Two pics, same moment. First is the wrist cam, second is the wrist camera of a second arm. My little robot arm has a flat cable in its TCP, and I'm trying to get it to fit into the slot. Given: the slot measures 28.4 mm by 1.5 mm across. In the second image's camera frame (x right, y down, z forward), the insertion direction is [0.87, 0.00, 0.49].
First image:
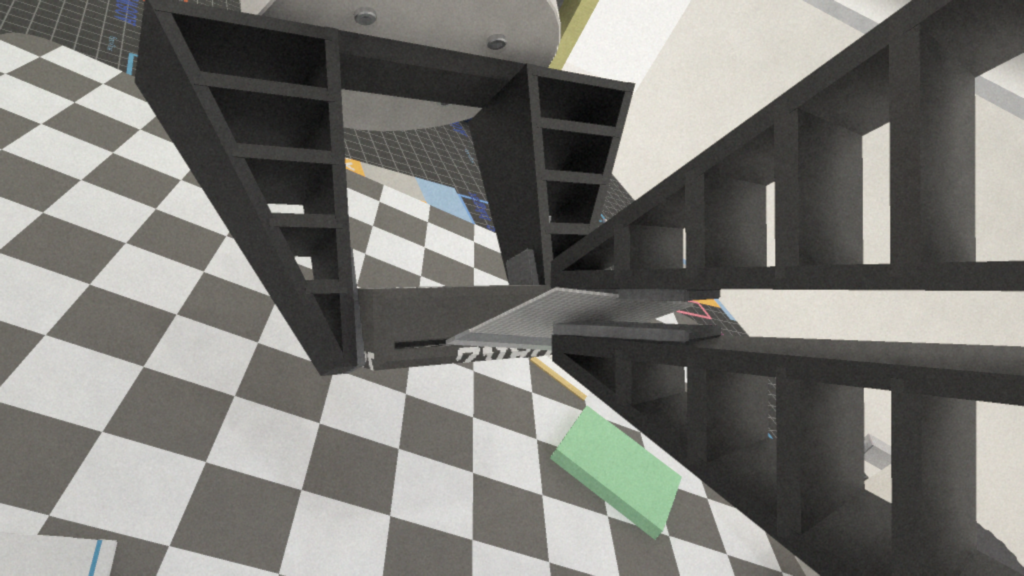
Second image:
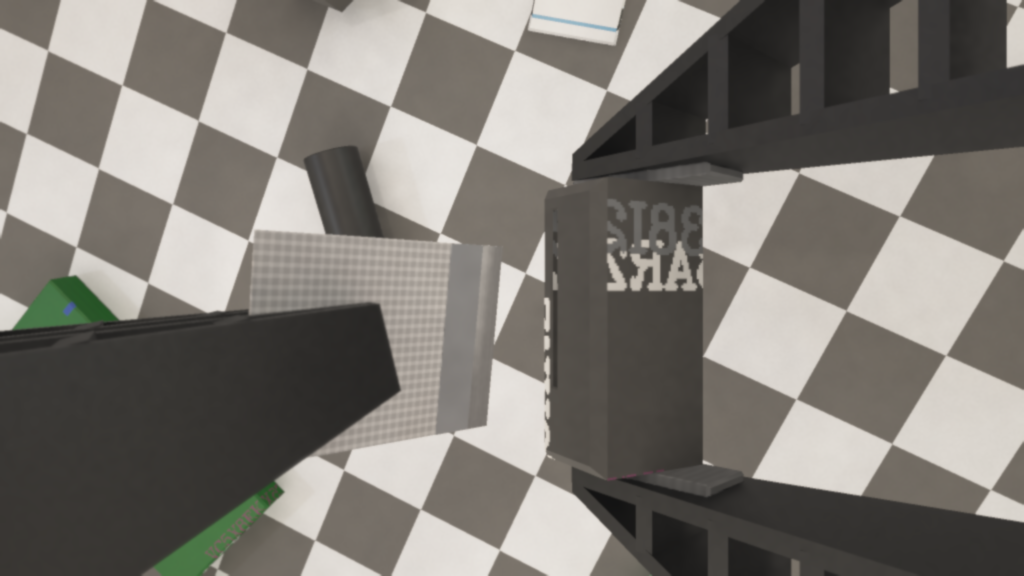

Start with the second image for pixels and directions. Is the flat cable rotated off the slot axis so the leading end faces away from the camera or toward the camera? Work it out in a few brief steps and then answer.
If it were straight, the flat cable would be seen about 63° from end-on
It's seen about 47° from end-on
Its back end leans 63 - 47 = 16° toward the camera, so its leading end points away from the camera
So: away
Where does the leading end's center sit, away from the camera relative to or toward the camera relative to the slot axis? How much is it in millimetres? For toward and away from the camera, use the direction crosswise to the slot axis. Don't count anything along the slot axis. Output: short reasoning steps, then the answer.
The second image: leading end at (492, 336), slot at (553, 298)
The first image: leading end at (507, 345), slot at (457, 341)
Let g be the gap along the axis, d the offset away from the second image's camera, and s the offset downward in the second image
s ≈ 5.8 mm
In the second image it looks 9.4 mm out along the axis: 0.84 g + 0.54 d - 0.02 s = 9.4
In the first image it looks -0.7 mm across the axis (down is positive): 0.97 d - 0.24 s = -0.7
Solving: g = 10.9 mm, d = 0.7 mm
So: 0.7 mm away
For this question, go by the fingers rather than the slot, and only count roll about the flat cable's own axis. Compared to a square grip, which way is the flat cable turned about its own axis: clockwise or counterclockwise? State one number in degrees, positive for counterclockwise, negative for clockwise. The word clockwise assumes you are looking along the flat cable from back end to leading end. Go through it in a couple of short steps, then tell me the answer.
Across its leading end, its midline runs from (485, 422) to (500, 249)
Square in the fingers, that would run from (492, 424) to (493, 248)
So it's rolled about 7° clockwise
So: -7
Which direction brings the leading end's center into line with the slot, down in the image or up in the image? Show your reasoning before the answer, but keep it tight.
Leading end at (492, 336), slot at (553, 298)
Gap along the axis ≈ 10.8 mm
Pushed straight in, it lands at (552, 334)
Its miss has a component of 36.0 px down in the image
Scale that way ≈ 6.23 px/mm
Offset = 36.0 / 6.23 = 5.8 mm
So: up
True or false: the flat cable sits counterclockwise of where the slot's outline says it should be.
False.
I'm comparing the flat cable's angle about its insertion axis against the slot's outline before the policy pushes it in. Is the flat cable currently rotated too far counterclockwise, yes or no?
No.
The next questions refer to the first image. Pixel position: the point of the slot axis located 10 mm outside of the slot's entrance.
(481, 345)
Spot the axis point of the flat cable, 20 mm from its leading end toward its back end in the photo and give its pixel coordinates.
(563, 323)
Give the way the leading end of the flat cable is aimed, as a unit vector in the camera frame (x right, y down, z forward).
[-0.50, 0.27, 0.82]
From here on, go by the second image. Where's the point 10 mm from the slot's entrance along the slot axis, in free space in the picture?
(498, 299)
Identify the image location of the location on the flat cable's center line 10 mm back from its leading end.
(442, 339)
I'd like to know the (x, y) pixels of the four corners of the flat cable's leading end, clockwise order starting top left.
(499, 248), (502, 249), (487, 423), (483, 422)
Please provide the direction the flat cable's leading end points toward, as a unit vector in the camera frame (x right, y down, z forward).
[0.71, 0.01, 0.71]
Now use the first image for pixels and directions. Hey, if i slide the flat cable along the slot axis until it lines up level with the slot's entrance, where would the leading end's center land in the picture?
(481, 342)
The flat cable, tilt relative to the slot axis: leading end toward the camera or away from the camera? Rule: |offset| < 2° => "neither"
away
